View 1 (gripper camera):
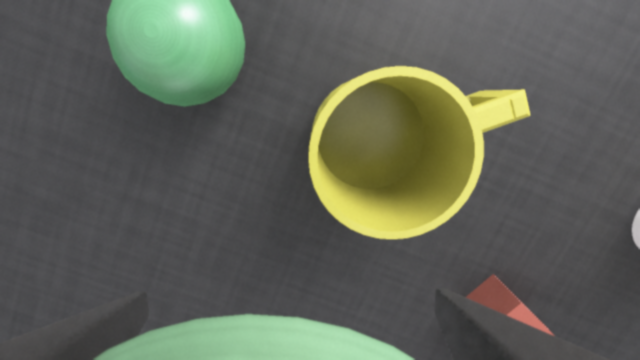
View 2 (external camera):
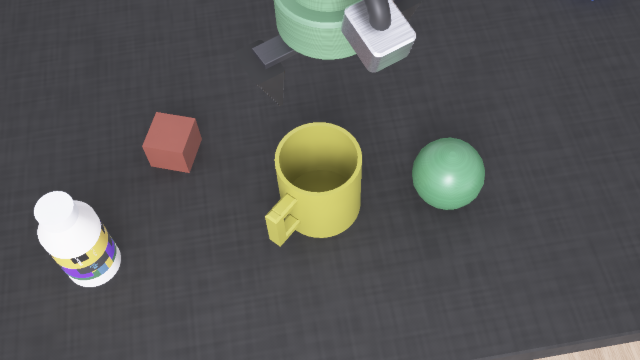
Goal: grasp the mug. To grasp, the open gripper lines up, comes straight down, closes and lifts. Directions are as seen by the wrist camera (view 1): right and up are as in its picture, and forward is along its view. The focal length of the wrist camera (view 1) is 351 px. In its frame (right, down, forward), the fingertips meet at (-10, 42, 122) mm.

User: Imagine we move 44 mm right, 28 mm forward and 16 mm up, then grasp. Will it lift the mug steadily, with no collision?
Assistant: No
